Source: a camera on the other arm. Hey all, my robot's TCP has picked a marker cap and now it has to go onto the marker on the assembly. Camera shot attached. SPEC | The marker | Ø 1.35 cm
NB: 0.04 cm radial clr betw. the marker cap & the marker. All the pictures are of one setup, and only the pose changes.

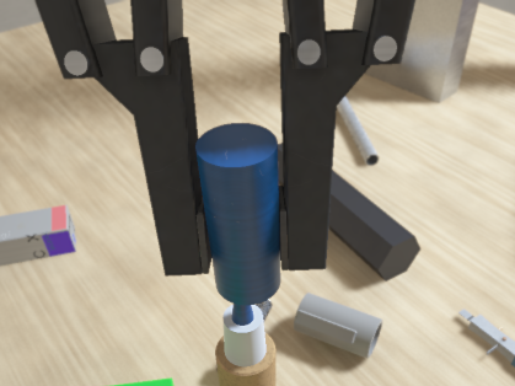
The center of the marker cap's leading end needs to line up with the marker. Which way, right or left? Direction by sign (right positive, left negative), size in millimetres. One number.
-2.2
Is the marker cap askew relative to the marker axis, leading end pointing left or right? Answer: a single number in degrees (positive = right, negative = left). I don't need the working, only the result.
1
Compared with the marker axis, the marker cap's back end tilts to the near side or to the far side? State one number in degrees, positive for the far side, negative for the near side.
0
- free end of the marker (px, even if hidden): x=241, y=292
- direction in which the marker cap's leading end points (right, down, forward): [0.03, 0.69, 0.73]
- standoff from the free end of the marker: 9.1 mm

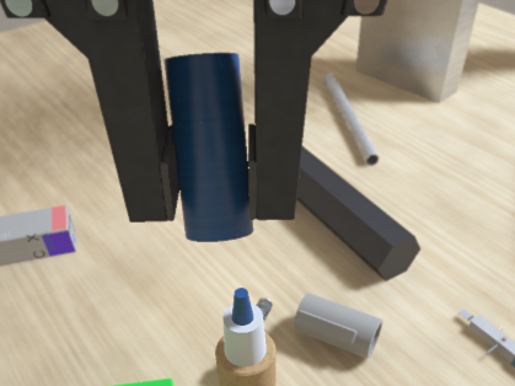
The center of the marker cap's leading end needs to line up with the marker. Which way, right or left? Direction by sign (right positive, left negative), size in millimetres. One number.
4.3
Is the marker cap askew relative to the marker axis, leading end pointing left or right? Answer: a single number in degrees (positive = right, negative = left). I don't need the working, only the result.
0
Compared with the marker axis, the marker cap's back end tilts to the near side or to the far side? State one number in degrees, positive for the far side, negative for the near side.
29
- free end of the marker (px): x=241, y=292
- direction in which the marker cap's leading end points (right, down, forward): [0.07, 0.95, 0.31]
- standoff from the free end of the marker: 22.5 mm

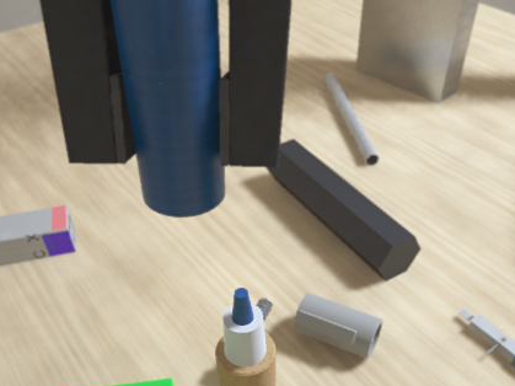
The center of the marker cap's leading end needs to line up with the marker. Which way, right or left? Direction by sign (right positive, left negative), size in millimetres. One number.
11.1
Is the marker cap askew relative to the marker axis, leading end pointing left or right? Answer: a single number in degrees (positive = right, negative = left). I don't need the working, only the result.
-3
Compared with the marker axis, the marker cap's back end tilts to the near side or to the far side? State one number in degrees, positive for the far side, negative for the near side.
2
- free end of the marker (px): x=241, y=292
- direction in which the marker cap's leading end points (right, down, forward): [-0.02, 0.72, 0.70]
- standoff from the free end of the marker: 44.3 mm

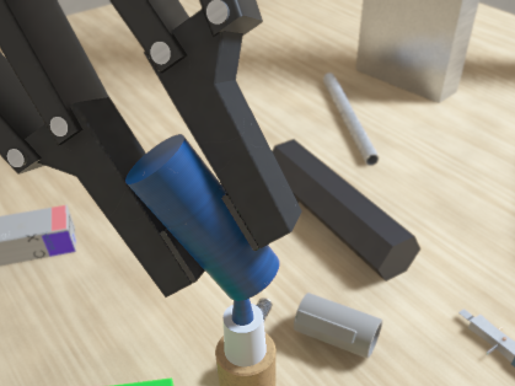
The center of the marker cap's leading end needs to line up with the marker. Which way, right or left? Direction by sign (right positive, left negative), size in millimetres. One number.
-3.8
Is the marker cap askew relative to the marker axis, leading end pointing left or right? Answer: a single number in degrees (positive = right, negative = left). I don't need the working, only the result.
31
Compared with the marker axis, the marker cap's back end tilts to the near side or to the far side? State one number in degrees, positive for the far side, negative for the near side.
9
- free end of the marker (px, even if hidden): x=241, y=292
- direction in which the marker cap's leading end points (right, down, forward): [0.54, 0.65, 0.54]
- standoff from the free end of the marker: 7.0 mm

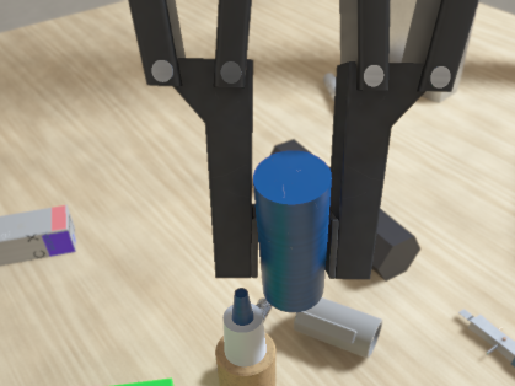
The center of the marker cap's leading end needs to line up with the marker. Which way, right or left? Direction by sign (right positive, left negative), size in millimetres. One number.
-15.0
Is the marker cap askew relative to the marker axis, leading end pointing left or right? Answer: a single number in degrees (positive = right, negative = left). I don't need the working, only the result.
2
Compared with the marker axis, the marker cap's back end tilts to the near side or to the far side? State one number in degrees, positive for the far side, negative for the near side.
-7
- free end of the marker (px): x=241, y=292
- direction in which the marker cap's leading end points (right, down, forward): [0.05, 0.59, 0.81]
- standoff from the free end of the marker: 1.3 mm
